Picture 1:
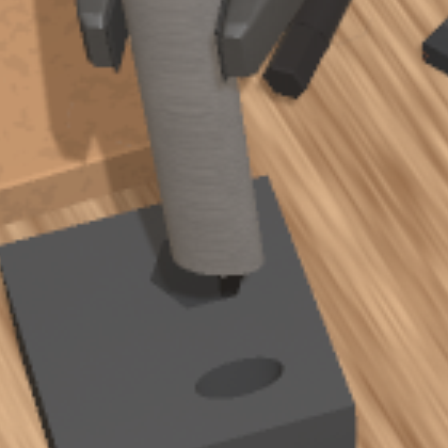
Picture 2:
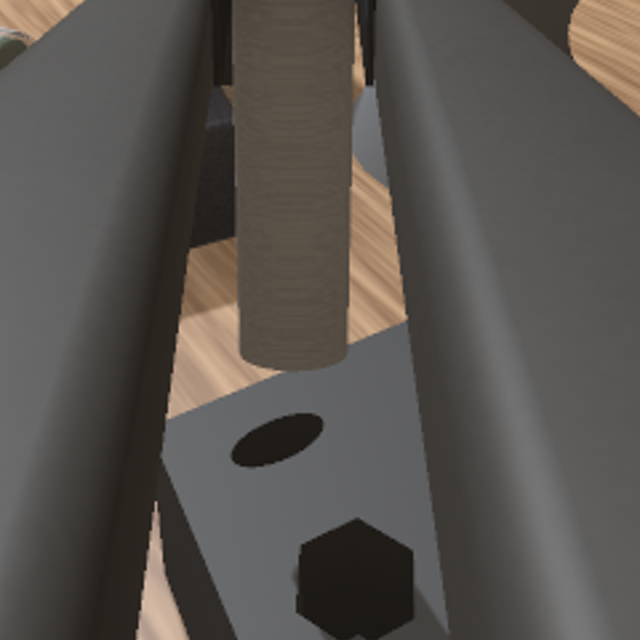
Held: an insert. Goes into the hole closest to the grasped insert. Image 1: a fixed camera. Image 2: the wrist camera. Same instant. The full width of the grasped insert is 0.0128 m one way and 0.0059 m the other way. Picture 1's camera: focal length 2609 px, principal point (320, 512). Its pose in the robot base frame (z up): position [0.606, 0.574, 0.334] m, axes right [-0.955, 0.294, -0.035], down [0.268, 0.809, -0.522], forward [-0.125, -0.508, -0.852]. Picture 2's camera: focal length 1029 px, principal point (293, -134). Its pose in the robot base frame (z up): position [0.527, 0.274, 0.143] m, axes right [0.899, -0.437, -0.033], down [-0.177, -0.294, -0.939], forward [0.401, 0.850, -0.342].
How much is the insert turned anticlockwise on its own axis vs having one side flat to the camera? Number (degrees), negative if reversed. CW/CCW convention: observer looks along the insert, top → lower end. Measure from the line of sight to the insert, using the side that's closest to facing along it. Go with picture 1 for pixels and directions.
-17.9

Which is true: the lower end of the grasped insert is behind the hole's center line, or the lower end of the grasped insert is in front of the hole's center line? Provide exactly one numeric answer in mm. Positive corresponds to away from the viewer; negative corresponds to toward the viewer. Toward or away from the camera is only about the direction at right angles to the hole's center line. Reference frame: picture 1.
6.2

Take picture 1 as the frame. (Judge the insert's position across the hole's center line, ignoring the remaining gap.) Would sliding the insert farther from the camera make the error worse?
Yes

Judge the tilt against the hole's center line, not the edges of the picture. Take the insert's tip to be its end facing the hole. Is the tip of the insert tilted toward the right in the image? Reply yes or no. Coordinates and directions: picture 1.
yes

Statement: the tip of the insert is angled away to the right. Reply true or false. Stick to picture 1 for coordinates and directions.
true

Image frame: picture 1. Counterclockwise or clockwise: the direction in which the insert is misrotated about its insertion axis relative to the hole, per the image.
clockwise

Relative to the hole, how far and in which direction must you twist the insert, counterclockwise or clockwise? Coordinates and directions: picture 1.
Twist it 25.9° counterclockwise.
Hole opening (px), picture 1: (239, 378)
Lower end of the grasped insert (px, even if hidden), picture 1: (218, 262)
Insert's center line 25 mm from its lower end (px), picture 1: (198, 147)
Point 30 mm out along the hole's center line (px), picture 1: (225, 250)
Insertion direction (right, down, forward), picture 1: [0.04, 0.52, 0.85]
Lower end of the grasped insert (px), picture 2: (293, 357)
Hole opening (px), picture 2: (278, 439)
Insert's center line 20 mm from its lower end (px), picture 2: (293, 216)
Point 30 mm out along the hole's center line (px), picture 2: (268, 251)
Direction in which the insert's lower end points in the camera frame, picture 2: [0.00, 0.94, 0.33]
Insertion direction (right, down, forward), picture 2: [0.03, 0.94, 0.34]
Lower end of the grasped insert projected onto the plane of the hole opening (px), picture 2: (298, 478)
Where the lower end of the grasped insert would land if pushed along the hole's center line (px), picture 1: (228, 343)
